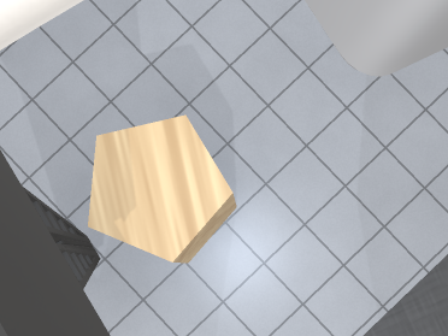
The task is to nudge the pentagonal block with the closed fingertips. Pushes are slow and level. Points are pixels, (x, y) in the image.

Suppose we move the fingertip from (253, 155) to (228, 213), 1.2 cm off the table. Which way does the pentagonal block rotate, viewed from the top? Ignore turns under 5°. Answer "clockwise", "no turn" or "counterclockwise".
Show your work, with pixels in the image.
In the image, it goes mostly down.
The center of mass is at (165, 194). Projected to the push's height, it's at (169, 197).
The push's line passes right of the center of mass.
Pushing down, right of the center of mass, turns it clockwise.
Answer: clockwise
